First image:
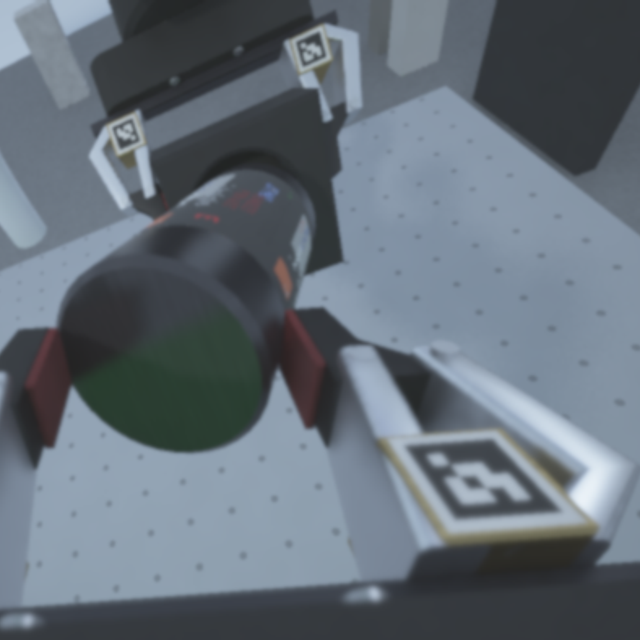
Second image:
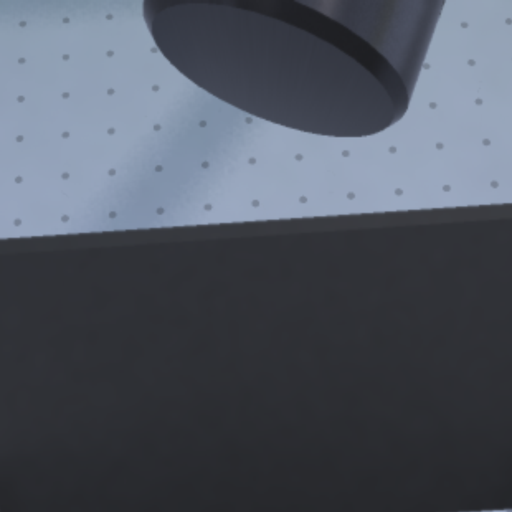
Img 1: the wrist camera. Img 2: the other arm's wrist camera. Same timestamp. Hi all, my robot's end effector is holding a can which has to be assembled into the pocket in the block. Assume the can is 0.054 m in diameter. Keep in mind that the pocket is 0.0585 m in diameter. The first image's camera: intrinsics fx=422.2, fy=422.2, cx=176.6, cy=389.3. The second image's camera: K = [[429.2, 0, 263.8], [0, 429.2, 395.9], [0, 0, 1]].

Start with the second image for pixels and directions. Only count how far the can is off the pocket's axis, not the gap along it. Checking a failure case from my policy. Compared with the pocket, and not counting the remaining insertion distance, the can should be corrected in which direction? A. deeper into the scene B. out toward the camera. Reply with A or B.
A

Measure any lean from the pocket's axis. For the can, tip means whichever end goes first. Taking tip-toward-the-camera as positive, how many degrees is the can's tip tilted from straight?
-6 degrees

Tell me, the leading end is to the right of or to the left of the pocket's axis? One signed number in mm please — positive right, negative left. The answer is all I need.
2.7

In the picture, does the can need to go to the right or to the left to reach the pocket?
It needs to go to the left.

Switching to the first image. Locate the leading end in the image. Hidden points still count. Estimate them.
[252, 230]

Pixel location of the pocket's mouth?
[246, 216]

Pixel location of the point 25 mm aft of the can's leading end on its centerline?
[240, 248]

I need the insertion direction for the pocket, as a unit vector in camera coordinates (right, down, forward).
[-0.04, -0.58, 0.81]

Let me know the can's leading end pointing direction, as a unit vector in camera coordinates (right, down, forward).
[0.33, -0.56, 0.76]

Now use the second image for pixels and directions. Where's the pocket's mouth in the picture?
[272, 255]

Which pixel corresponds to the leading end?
[275, 85]

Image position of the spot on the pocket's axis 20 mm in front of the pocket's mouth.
[266, 159]

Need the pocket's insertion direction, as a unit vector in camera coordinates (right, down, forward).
[0.07, 0.98, 0.19]

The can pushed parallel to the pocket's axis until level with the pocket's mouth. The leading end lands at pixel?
[284, 252]

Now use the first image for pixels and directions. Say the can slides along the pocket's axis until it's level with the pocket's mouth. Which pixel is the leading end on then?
[240, 212]

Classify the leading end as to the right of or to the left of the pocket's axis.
left

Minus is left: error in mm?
-3.5 mm
